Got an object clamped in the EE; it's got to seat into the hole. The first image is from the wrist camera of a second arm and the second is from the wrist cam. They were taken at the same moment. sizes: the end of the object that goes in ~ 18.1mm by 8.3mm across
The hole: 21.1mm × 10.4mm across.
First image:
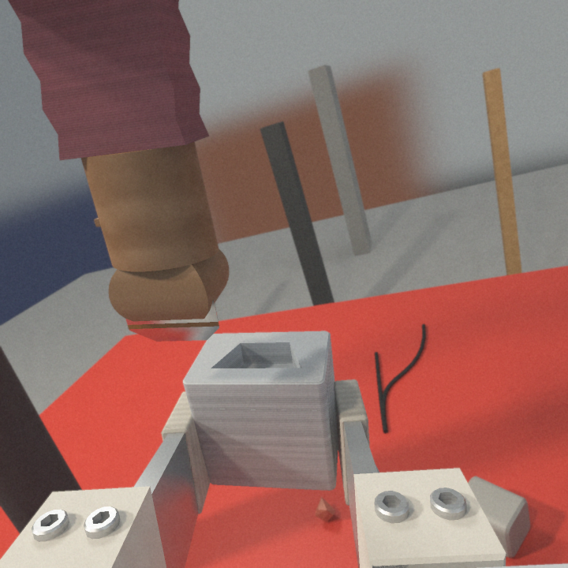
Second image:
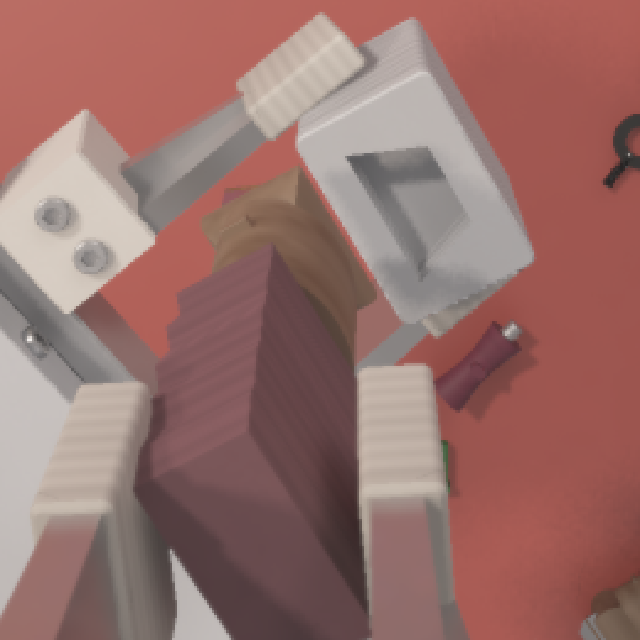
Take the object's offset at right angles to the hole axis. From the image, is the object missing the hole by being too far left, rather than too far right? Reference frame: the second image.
Yes

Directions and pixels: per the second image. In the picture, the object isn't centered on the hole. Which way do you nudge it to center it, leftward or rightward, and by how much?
Rightward, 16.2 mm

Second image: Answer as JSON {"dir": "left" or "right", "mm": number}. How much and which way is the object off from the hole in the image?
{"dir": "left", "mm": 16.2}

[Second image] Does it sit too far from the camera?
No.

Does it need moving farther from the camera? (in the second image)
Yes.
